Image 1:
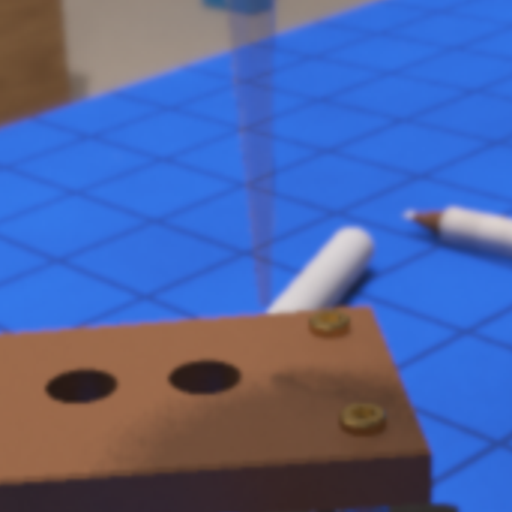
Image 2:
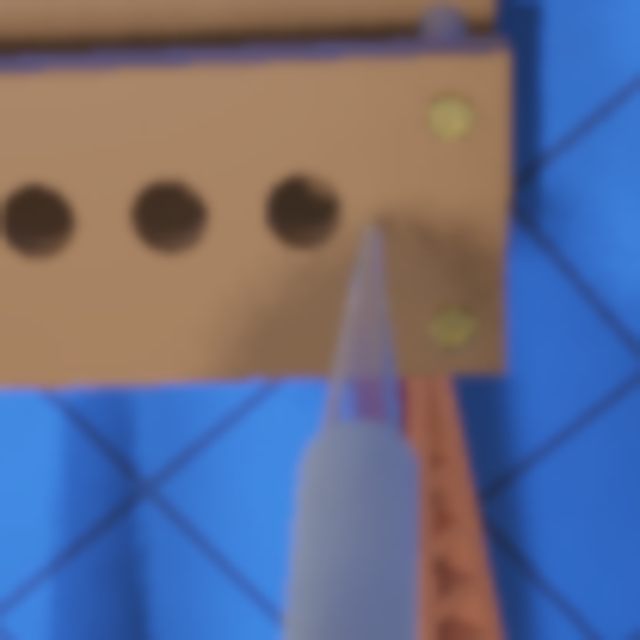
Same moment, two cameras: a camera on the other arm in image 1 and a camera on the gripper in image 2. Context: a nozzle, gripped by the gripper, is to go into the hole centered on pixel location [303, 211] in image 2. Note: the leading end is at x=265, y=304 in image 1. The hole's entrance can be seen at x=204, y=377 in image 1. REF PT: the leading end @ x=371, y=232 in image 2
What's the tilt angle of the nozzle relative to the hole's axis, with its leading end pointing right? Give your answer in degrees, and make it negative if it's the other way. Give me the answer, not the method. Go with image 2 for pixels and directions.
1
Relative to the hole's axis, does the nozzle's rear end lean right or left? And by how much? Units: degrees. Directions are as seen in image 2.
left, 1°
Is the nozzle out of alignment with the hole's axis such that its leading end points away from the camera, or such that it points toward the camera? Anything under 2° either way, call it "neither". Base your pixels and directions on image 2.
neither
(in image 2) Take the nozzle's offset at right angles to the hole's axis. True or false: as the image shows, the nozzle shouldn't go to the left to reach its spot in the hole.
False
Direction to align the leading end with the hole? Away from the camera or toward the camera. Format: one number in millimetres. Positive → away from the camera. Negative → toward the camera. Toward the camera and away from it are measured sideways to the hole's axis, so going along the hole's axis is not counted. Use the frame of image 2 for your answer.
1
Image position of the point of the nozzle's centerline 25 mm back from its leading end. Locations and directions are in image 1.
x=253, y=62
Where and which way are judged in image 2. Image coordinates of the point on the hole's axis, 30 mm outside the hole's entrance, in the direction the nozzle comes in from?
x=296, y=330
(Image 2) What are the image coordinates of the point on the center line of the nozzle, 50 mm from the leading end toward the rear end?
x=360, y=447
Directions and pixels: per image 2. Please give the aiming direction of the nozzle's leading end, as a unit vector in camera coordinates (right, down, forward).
[0.05, -0.53, 0.84]
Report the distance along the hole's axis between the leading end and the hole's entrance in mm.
8 mm
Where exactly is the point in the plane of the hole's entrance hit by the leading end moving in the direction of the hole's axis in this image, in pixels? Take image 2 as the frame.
x=371, y=205
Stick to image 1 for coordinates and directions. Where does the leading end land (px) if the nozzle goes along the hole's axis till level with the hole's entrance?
x=267, y=370
